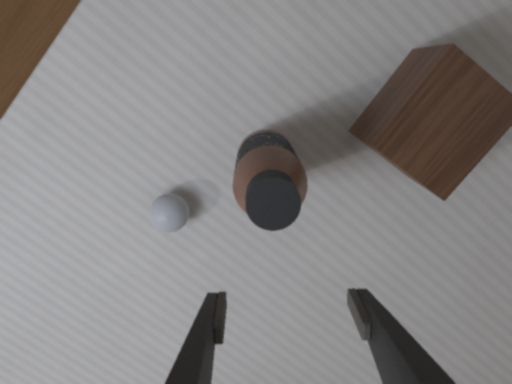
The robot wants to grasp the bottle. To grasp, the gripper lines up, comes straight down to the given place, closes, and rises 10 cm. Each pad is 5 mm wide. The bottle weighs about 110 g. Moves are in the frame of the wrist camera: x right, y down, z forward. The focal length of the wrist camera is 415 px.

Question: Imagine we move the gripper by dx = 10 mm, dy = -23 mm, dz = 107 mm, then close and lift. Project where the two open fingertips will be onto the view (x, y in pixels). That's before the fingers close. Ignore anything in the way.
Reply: (257, 208) and (322, 206)

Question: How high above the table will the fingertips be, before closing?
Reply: 95 mm

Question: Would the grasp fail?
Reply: Yes.
